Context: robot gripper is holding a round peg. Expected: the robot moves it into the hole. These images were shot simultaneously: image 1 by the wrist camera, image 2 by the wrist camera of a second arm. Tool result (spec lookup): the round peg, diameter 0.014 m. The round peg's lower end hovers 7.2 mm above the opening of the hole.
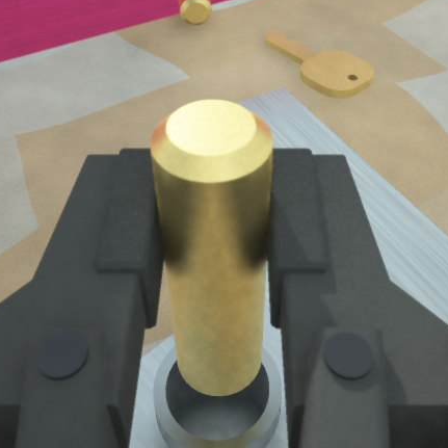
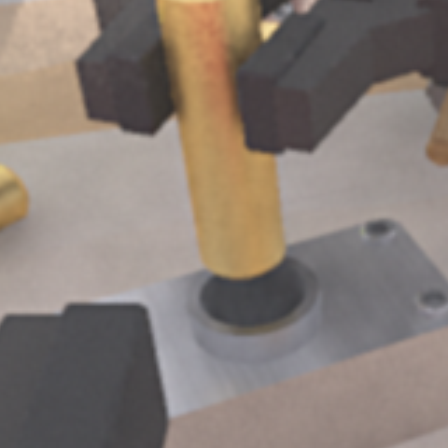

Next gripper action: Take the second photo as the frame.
It's lined up and straight, so slide it straight in.
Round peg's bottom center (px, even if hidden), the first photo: (219, 361)
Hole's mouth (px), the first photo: (217, 386)
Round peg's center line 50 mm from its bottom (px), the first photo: (211, 127)
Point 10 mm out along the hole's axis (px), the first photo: (216, 356)
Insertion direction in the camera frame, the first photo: [0.00, 0.77, 0.64]
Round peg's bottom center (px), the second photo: (244, 260)
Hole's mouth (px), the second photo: (253, 292)
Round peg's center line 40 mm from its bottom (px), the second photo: (213, 36)
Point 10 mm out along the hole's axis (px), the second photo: (246, 244)
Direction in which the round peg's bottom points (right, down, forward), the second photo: [0.02, 0.78, 0.62]
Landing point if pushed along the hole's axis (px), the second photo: (248, 294)
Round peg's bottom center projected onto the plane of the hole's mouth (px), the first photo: (220, 382)
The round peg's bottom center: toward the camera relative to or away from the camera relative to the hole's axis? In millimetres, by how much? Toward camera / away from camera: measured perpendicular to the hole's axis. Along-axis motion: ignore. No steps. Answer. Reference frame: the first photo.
Away, 0.7 mm
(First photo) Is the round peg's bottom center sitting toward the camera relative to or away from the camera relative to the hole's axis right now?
Away
